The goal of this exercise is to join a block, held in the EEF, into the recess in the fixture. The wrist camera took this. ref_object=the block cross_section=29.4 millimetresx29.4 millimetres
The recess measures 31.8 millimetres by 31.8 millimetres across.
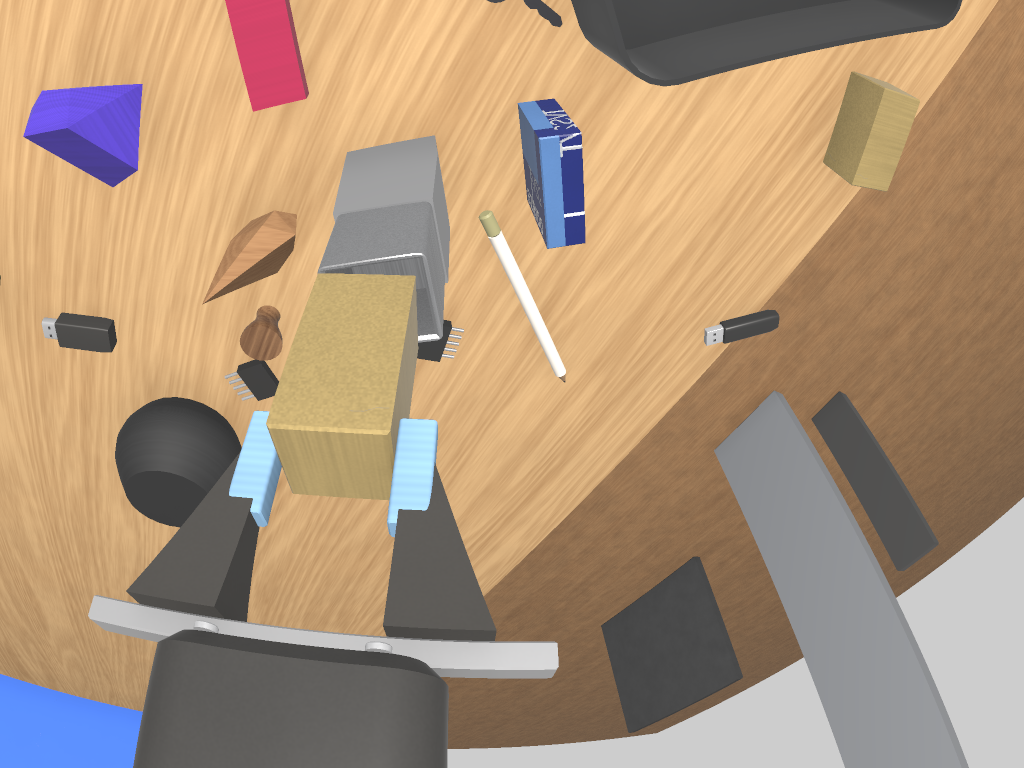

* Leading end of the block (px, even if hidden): (370, 310)
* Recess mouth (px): (381, 305)
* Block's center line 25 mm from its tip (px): (356, 368)
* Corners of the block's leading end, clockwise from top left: (321, 273), (413, 276), (416, 345), (332, 342)
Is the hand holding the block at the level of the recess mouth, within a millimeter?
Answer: No
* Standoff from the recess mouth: 13.3 mm
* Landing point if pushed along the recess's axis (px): (375, 286)
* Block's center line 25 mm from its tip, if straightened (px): (360, 365)
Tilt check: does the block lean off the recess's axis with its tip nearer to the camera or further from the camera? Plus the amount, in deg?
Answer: 3 degrees nearer
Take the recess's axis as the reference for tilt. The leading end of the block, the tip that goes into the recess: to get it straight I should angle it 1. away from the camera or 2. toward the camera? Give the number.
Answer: 1
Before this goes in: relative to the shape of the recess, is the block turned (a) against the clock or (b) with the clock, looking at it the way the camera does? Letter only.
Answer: b
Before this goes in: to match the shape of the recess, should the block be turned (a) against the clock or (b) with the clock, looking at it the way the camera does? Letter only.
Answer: a
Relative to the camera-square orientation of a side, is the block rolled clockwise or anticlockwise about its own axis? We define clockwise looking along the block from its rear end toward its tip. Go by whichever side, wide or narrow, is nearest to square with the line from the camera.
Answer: Anticlockwise
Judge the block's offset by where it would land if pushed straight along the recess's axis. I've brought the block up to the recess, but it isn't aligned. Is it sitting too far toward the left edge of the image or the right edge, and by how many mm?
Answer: The left edge, 3.3 mm
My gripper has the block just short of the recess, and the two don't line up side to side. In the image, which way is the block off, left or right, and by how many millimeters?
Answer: Left, 3.3 mm
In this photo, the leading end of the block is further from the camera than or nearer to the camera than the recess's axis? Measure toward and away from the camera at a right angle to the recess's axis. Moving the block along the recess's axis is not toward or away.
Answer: Nearer
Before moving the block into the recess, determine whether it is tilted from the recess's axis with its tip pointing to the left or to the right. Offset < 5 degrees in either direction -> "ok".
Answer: ok
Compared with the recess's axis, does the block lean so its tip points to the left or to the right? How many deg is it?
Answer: 2 degrees right
